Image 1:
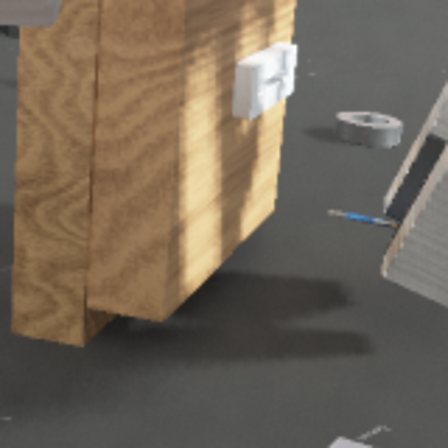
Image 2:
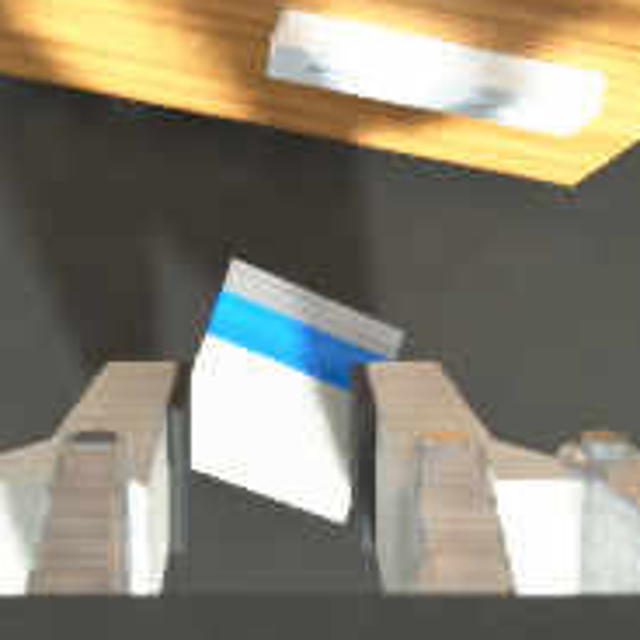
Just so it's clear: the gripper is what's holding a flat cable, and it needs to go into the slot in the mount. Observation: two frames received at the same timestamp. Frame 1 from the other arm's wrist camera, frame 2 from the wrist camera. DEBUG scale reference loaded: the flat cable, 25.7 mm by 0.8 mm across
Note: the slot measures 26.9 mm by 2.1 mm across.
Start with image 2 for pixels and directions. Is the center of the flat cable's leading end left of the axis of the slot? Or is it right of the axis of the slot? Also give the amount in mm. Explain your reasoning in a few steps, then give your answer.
Leading end at (319, 296), slot at (429, 92)
Gap along the axis ≈ 20.3 mm
Pushed straight in, it lands at (344, 143)
Its miss has a component of 75.5 px left
Scale that way ≈ 8.33 px/mm
Offset = 75.5 / 8.33 = 9.1 mm
Final answer: left, 9.1 mm
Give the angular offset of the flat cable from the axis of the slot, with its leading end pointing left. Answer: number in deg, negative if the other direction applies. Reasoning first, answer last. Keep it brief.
Leading end at (319, 296)
20 mm back along its center line: (270, 446)
If it were straight, that would be at (293, 452)
The difference has a component of 23.6 px left
At about 8.03 px/mm, that's 23.6 / 8.03 = 2.9 mm
Its back end leans asin(2.9 / 20) = 8° that way, so its leading end points right
Final answer: -8
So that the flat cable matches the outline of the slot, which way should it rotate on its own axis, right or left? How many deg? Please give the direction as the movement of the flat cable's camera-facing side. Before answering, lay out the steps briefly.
Across its leading end, its midline runs from (233, 259) to (400, 331)
Matched to the slot, that would run from (226, 263) to (411, 328)
So it's rolled about 18° right
Final answer: left, 18°
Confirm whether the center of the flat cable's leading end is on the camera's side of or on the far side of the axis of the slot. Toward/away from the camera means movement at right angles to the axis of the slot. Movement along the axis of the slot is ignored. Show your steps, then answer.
Image 2: leading end at (319, 296), slot at (429, 92)
Image 1: leading end at (346, 216), slot at (274, 80)
Let g be the gap along the axis, d the offset away from image 2's camera, and s the offset to the right in image 2
s ≈ -9.1 mm
In image 2 it looks 27.2 mm out along the axis: 0.95 g + 0.32 d + 0.01 s = 27.2
In image 1 it looks 26.7 mm across the axis (down is positive): 0.94 d - 0.34 s = 26.7
Solving: g = 20.3 mm, d = 25.1 mm
Final answer: far side
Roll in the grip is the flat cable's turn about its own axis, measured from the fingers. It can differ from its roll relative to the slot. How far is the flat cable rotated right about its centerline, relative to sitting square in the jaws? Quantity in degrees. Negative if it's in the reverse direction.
26
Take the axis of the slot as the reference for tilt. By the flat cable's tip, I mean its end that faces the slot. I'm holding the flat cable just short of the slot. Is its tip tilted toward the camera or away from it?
Away from the camera.
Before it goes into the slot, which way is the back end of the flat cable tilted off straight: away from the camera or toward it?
The back end is tilted 3° toward the camera.
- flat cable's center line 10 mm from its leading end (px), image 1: (389, 224)
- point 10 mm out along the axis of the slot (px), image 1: (319, 87)
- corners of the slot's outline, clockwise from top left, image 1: (259, 85), (290, 67), (289, 75), (258, 95)
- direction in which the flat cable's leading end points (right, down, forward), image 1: [-0.95, -0.20, 0.26]
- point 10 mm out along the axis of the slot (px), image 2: (416, 178)
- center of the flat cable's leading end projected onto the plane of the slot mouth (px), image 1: (257, 200)
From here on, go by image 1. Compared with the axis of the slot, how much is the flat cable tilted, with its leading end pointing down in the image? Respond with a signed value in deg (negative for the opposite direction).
-1
